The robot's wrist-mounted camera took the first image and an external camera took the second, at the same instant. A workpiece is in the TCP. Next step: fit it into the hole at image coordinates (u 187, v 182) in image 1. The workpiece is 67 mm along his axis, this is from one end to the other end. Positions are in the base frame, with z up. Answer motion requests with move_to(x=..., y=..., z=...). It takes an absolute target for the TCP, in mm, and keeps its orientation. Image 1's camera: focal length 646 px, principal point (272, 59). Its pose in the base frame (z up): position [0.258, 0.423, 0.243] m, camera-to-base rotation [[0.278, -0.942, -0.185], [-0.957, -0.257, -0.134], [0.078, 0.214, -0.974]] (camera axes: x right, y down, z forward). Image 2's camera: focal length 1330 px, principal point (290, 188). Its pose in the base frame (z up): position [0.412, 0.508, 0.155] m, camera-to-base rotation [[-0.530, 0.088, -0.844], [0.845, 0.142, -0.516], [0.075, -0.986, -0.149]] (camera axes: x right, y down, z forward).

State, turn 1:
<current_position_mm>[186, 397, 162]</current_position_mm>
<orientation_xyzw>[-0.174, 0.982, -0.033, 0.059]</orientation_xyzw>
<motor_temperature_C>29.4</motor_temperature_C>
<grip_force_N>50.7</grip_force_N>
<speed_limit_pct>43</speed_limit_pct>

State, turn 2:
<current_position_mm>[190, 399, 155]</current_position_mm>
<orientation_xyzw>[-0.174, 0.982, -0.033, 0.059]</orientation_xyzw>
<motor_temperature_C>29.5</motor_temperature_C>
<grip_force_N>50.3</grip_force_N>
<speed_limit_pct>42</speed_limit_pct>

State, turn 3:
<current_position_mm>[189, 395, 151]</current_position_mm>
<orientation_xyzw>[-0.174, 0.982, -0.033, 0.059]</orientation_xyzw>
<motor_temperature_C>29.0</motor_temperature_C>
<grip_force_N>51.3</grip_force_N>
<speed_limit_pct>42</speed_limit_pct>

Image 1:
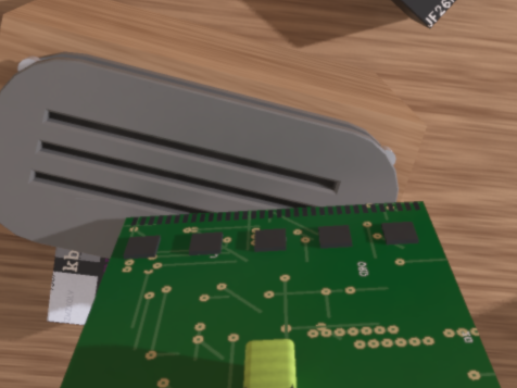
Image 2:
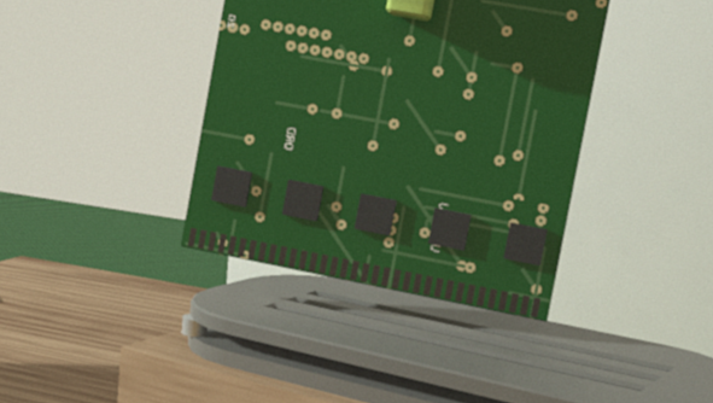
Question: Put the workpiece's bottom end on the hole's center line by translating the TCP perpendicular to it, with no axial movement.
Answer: move_to(x=189, y=416, z=151)
